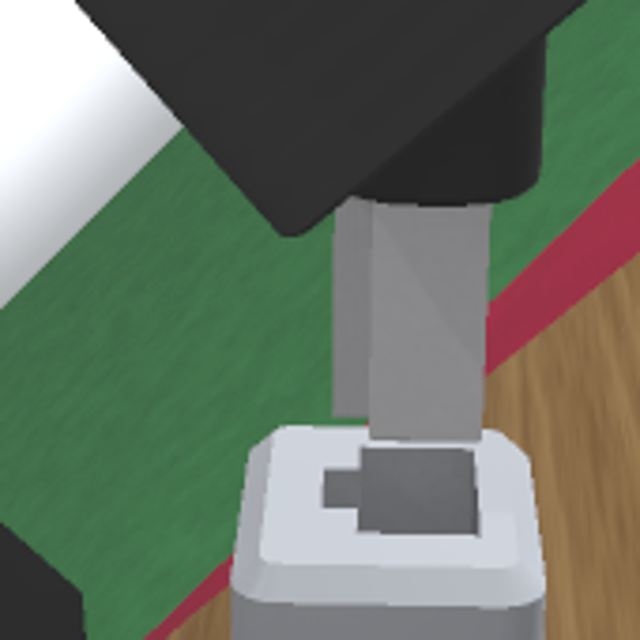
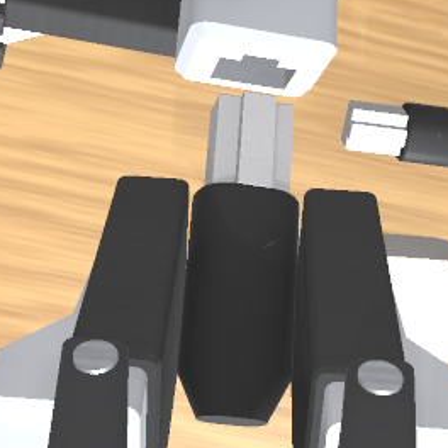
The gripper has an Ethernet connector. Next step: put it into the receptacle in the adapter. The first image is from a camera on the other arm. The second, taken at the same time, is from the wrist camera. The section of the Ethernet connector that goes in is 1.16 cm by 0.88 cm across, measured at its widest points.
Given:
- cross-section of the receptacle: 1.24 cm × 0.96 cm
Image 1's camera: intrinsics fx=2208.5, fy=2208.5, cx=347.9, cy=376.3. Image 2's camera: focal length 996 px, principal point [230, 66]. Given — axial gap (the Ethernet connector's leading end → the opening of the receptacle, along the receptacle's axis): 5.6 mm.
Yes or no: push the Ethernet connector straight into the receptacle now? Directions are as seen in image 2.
Yes. It's lined up and straight, so push it straight in.
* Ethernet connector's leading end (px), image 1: [423, 404]
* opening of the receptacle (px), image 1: [417, 489]
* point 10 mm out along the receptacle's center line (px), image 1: [421, 338]
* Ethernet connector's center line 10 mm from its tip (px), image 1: [428, 248]
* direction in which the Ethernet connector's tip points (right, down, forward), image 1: [-0.01, 0.92, 0.38]
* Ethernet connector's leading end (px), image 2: [251, 107]
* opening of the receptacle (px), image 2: [253, 73]
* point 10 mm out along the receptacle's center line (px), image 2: [249, 132]
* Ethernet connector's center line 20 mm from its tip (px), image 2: [243, 231]
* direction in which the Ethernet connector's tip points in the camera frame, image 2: [0.07, -0.89, 0.46]
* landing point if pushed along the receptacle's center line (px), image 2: [253, 74]
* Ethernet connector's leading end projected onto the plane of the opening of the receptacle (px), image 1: [421, 488]
